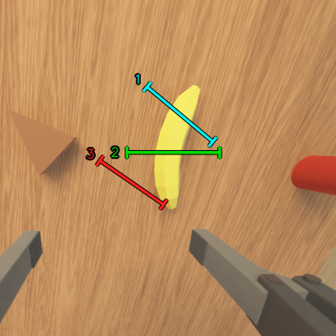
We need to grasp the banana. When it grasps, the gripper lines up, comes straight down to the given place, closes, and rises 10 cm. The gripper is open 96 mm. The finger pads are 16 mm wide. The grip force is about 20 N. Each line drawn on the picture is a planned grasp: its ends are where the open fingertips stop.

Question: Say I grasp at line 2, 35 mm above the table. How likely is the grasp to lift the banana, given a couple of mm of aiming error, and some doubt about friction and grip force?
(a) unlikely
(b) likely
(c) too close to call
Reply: a
